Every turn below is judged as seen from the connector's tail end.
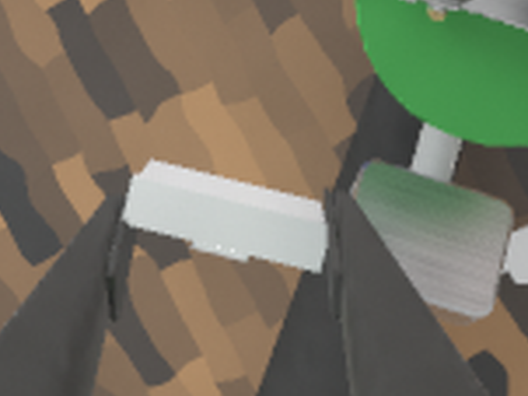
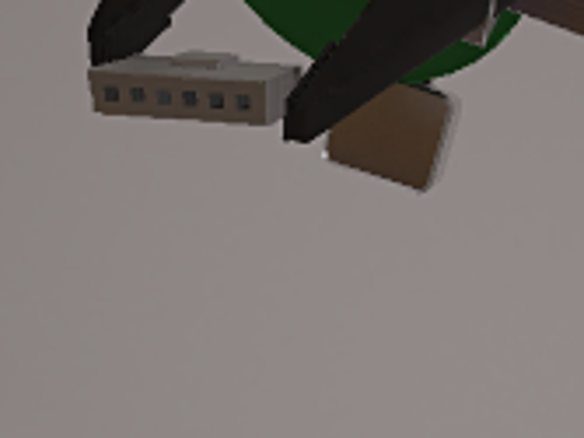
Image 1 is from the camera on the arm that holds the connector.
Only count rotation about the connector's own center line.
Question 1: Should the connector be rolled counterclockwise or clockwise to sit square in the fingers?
counterclockwise

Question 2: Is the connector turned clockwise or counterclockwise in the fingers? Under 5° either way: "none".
clockwise
